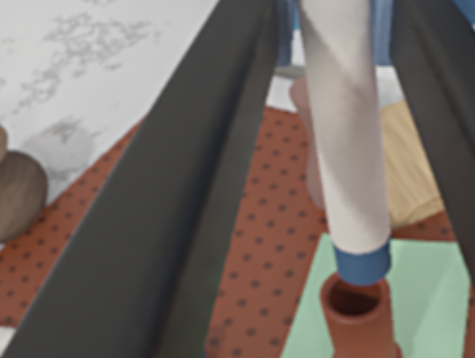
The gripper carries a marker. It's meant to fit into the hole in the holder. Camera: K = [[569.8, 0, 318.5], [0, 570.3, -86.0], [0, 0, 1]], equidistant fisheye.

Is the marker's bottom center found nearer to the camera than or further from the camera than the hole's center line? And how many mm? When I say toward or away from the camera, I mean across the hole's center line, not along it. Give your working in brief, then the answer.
Bottom at [364, 267], hole at [354, 292]
Gap along the axis ≈ 12.6 mm
Pushed straight in, it lands at [368, 292]
Its miss has a component of 1.8 px nearer to the camera
Scale that way ≈ 3.15 px/mm
Offset = 1.8 / 3.15 = 0.6 mm
So: 0.6 mm nearer
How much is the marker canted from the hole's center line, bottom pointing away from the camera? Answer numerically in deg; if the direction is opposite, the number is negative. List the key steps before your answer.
Bottom at [364, 267]
50 mm back along its center line: [344, 97]
If it were straight, that would be at [342, 119]
The difference has a component of 23.1 px further from the camera
At about 3.39 px/mm, that's 23.1 / 3.39 = 6.8 mm
Its upper end leans asin(6.8 / 50) = 8° that way, so its bottom points nearer to the camera
So: -8
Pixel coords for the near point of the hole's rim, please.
[358, 314]
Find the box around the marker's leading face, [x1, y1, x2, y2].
[340, 250, 388, 284]
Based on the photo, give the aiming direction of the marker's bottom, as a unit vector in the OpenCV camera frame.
[0.12, 0.97, 0.22]
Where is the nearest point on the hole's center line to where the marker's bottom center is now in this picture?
[350, 267]
